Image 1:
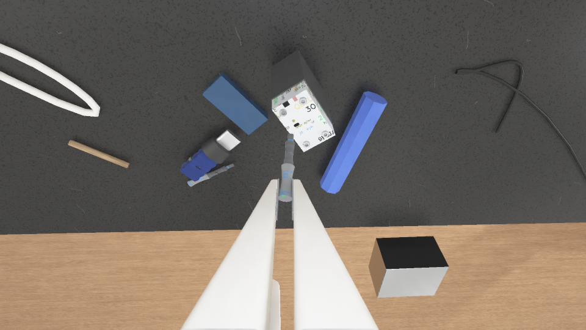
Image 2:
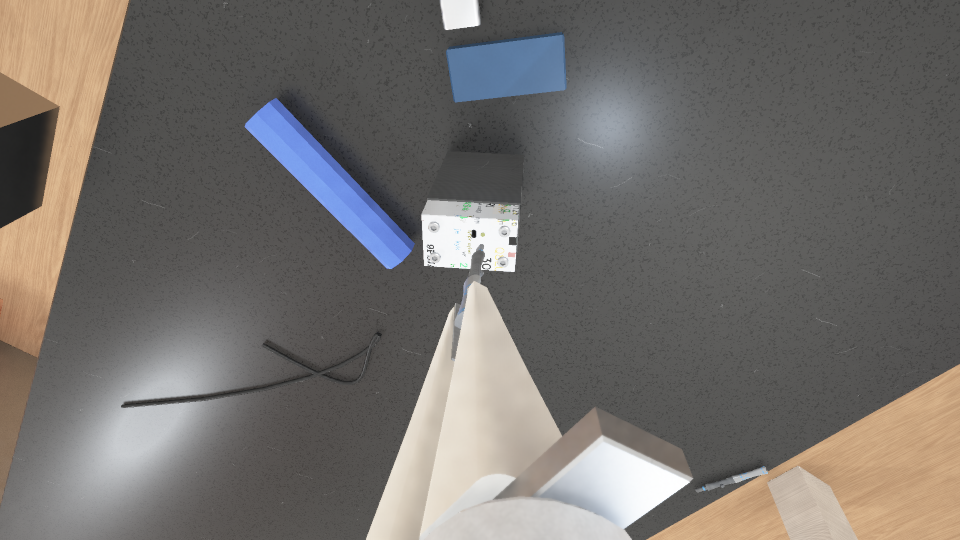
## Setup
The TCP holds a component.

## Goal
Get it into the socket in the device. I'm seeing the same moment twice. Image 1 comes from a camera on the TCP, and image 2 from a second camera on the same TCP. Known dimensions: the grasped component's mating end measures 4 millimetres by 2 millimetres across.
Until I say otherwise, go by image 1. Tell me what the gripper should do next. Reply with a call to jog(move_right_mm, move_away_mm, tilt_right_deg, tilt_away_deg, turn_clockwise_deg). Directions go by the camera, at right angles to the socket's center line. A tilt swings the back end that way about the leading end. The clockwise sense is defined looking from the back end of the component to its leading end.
jog(4.6, 2.7, 6, -3, -38)

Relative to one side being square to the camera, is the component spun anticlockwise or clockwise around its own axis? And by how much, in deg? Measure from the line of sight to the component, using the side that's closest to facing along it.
Can't tell exactly from this view: probably between 20° clockwise and 27° anticlockwise. A closer look or another angle would help.

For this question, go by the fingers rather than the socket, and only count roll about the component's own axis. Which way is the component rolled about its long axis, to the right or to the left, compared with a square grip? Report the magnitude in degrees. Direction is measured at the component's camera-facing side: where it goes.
Can't tell exactly from this view: somewhere between 6° left and 23° right. A closer look or another angle would help.
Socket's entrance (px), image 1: (296, 124)
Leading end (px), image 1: (290, 134)
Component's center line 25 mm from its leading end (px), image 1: (288, 159)
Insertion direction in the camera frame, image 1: [-0.05, -0.61, 0.79]
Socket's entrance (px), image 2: (473, 233)
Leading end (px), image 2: (480, 247)
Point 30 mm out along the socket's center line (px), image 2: (465, 270)
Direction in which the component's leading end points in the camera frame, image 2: [0.09, -0.44, 0.89]
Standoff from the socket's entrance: 16.3 mm
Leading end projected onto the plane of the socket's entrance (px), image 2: (484, 228)
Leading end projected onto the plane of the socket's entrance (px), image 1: (289, 122)
